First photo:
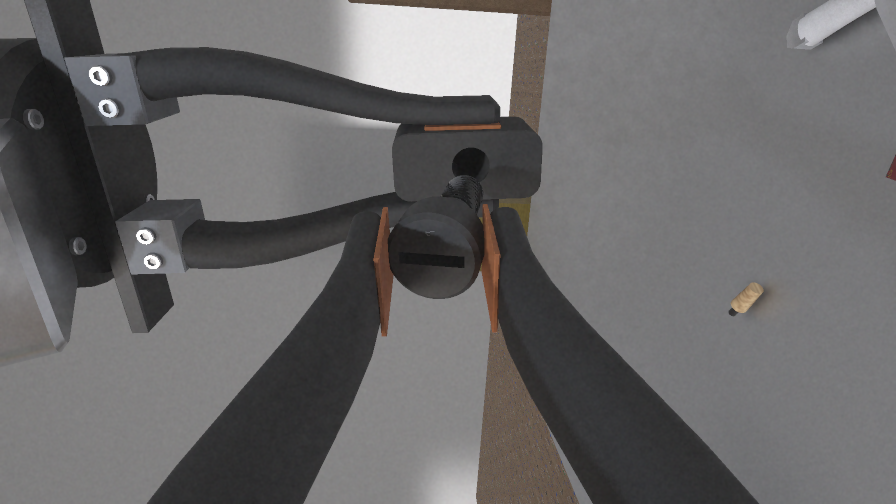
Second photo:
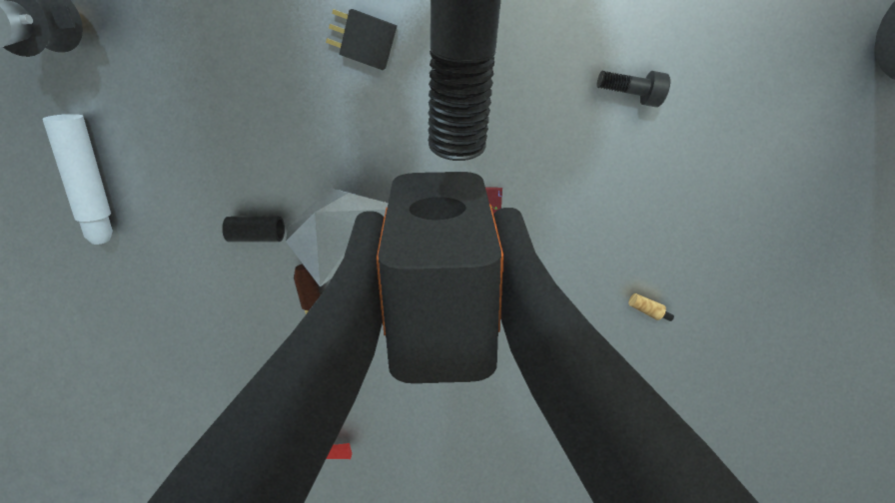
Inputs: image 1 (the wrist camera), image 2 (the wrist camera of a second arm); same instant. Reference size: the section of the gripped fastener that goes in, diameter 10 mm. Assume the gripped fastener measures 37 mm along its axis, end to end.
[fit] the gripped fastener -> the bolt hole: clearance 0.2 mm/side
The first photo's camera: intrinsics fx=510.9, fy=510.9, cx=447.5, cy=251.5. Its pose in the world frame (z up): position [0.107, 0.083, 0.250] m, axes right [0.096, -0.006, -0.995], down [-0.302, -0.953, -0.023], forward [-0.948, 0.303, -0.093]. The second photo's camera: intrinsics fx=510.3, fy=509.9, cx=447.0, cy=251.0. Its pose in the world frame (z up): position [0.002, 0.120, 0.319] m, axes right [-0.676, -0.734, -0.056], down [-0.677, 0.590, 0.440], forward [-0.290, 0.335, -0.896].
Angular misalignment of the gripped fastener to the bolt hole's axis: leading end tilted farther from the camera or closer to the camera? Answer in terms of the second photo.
Farther

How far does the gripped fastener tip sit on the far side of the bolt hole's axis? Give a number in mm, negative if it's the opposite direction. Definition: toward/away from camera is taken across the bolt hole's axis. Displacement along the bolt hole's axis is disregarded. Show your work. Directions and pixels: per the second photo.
The second photo: leading end at [457, 146], bolt hole at [437, 207]
The first photo: leading end at [464, 192], bolt hole at [470, 166]
Let g be the gap along the axis, d the offset away from the second photo's camera, and s the offset to the right in the second photo
s ≈ 3.6 mm
In the second photo it looks 10.3 mm out along the axis: 0.92 g + 0.4 d - 0.01 s = 10.3
In the first photo it looks -3.3 mm across the axis (right is positive): 0.96 d - 0.29 s = -3.3
Solving: g = 12.3 mm, d = -2.3 mm
Answer: -2.3

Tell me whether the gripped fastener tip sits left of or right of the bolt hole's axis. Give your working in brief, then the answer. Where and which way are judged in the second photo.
Leading end at [457, 146], bolt hole at [437, 207]
Gap along the axis ≈ 12.3 mm
Pushed straight in, it lands at [457, 212]
Its miss has a component of 20.0 px right
Scale that way ≈ 5.5 px/mm
Offset = 20.0 / 5.5 = 3.6 mm
Answer: Right

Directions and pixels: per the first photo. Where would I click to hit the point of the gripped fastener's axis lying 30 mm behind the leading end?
[439, 243]

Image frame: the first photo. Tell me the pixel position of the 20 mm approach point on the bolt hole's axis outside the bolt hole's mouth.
[477, 187]

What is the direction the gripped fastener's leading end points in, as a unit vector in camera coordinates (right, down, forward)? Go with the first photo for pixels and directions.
[0.20, -0.45, 0.87]

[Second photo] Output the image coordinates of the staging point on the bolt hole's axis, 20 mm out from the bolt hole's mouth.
[434, 96]

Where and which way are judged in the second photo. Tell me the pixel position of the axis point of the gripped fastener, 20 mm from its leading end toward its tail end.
[464, 22]

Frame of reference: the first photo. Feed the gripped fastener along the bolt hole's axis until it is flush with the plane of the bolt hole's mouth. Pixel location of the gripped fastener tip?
[462, 179]
